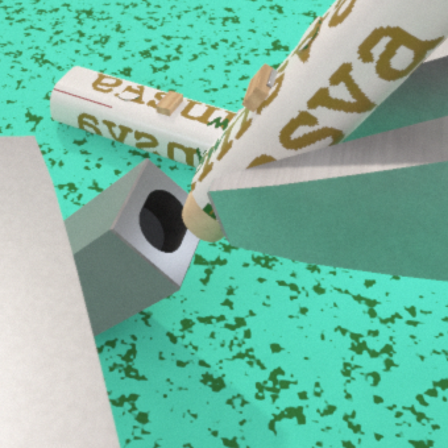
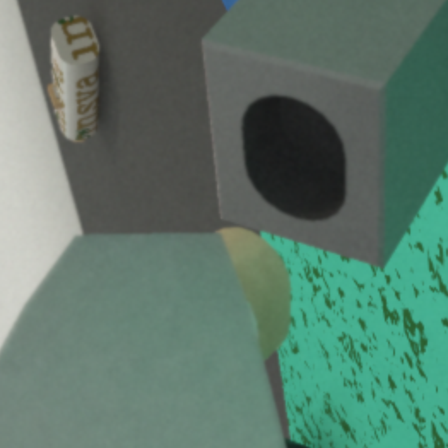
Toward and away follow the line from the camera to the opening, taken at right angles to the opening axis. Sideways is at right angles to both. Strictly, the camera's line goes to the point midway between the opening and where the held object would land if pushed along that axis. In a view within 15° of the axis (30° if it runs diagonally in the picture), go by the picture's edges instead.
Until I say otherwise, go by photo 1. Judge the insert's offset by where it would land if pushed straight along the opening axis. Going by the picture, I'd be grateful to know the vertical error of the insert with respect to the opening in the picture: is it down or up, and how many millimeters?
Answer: Down, 3 mm

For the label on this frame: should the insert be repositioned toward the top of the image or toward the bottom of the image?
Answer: Top

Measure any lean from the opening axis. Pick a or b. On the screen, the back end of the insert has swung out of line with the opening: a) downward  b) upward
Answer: b

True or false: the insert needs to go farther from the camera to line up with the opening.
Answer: True

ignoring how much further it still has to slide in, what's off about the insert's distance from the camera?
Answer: it's too close
